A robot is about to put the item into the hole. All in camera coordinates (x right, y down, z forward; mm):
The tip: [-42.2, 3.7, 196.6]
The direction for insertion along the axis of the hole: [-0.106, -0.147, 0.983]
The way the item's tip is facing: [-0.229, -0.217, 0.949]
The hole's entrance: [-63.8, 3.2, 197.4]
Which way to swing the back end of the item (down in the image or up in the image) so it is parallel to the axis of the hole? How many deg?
up, 4 deg
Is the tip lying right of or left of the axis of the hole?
right
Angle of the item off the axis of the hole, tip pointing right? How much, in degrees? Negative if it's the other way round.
-7
